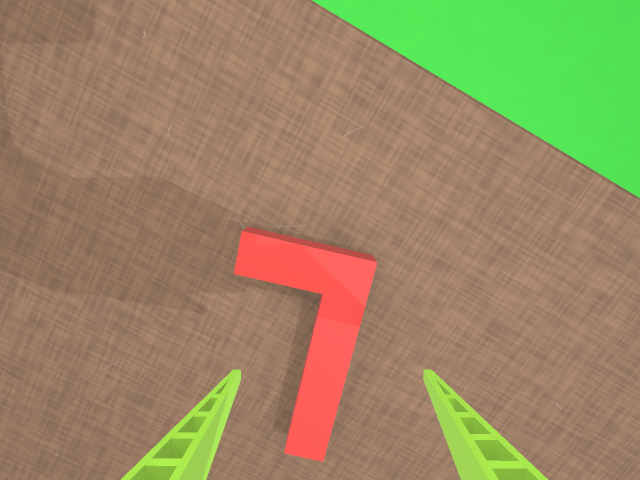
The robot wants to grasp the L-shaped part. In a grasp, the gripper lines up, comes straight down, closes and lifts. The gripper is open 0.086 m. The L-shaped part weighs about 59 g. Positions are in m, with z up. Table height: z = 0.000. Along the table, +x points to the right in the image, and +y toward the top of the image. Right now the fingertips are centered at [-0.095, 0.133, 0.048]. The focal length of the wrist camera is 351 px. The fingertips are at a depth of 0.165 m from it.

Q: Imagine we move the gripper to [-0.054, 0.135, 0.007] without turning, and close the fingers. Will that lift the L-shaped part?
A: No

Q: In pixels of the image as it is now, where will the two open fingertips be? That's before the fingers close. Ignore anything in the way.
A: [327, 331] and [476, 330]

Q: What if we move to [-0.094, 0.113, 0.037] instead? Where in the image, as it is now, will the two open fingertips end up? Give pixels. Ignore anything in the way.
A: [249, 396] and [417, 397]

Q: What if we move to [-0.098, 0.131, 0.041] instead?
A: [236, 368] and [412, 368]
